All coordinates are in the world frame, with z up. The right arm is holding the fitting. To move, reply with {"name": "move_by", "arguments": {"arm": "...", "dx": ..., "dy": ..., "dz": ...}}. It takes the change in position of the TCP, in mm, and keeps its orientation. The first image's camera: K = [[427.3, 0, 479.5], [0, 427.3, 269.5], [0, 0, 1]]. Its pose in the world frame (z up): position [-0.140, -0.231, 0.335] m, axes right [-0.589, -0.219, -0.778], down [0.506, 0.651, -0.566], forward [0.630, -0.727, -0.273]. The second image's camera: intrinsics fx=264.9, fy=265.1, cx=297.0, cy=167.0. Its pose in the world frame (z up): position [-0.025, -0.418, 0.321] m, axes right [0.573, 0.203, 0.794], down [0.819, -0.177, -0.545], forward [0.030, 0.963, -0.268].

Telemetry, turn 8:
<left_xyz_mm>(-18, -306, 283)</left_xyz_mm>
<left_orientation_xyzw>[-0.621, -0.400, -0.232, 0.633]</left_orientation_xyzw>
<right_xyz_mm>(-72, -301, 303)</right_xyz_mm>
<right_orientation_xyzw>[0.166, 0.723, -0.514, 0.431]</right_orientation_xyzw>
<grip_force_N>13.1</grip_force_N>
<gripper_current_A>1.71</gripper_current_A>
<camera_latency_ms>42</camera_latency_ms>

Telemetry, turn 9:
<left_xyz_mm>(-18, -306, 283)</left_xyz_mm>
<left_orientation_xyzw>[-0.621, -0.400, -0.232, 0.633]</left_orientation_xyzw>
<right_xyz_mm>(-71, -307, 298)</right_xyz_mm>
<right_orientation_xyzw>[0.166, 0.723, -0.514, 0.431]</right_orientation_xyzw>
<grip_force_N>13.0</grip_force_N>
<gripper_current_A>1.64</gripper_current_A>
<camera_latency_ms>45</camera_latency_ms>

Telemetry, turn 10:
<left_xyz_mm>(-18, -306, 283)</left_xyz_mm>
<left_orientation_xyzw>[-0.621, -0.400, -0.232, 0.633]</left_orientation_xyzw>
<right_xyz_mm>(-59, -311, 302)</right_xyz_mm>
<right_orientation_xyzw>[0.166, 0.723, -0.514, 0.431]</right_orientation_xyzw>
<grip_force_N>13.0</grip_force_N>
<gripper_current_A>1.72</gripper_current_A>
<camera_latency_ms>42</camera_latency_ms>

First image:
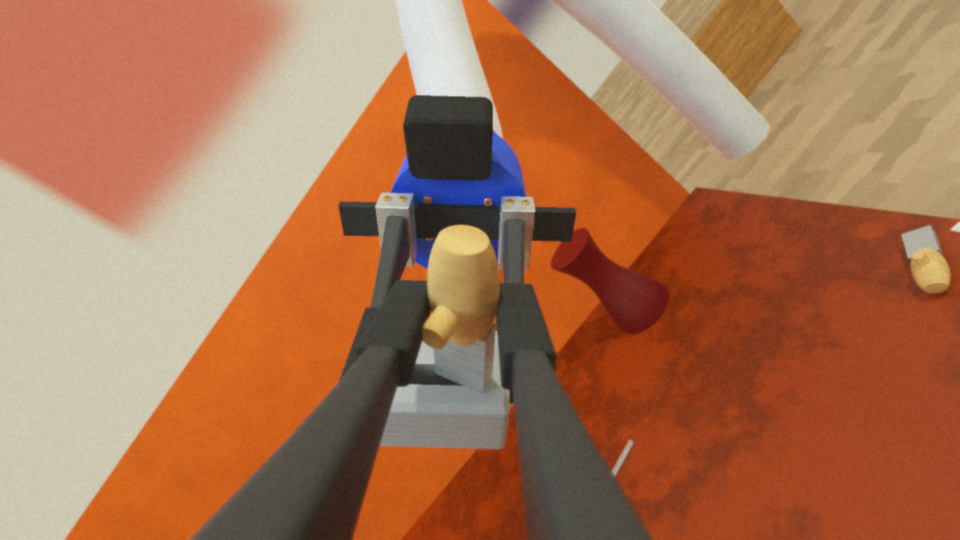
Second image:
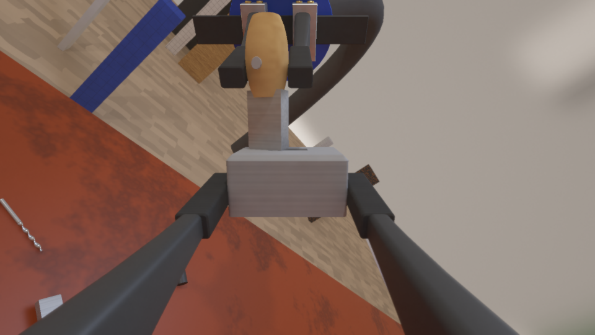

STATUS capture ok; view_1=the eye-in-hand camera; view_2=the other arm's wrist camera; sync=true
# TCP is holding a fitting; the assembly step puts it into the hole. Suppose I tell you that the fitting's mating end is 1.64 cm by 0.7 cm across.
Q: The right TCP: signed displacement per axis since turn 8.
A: (13, -10, -1)
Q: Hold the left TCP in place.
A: {"name": "move_by", "arguments": {"arm": "left", "dx": 0, "dy": 0, "dz": 0}}
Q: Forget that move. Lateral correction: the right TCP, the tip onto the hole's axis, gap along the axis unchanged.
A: {"name": "move_by", "arguments": {"arm": "right", "dx": 5, "dy": 2, "dz": 7}}
